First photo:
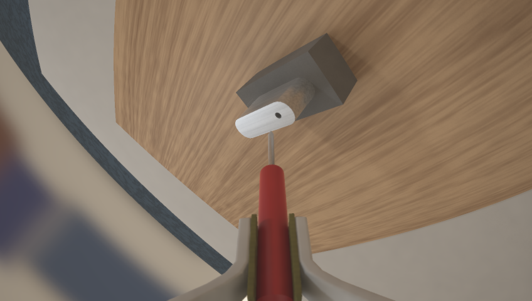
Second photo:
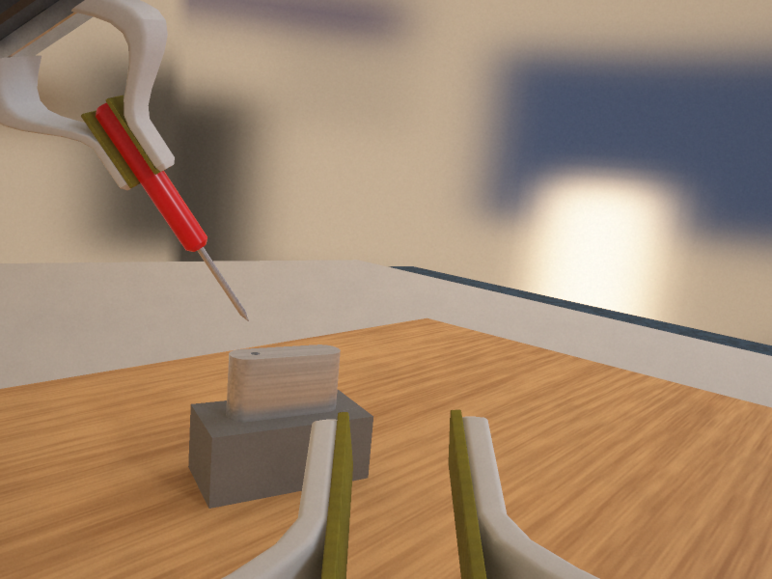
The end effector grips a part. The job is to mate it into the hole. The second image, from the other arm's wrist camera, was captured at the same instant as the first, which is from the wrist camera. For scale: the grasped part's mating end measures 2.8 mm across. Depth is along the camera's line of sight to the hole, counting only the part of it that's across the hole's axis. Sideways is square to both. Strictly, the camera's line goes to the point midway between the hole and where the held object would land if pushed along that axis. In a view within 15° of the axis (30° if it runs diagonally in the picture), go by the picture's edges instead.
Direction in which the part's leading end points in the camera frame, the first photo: [0.00, -0.53, 0.85]
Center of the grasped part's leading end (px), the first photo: [270, 131]
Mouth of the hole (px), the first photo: [278, 115]
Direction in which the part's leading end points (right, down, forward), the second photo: [0.46, 0.82, 0.33]
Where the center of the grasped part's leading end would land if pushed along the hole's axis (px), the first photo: [283, 115]
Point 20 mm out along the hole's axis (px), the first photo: [259, 138]
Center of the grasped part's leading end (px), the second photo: [248, 321]
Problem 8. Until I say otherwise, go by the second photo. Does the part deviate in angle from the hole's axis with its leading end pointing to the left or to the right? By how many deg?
34° right
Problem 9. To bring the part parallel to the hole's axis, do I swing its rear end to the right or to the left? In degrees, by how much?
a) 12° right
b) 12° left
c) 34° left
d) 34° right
d
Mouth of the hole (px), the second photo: [255, 353]
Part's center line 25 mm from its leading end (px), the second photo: [214, 270]
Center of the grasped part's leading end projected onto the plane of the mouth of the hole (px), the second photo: [246, 353]
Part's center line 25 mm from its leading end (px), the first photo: [271, 157]
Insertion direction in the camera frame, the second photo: [-0.09, 0.98, 0.16]
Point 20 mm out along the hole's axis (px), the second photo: [258, 306]
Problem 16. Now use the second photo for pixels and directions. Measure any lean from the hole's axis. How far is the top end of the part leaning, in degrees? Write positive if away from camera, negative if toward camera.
-5°
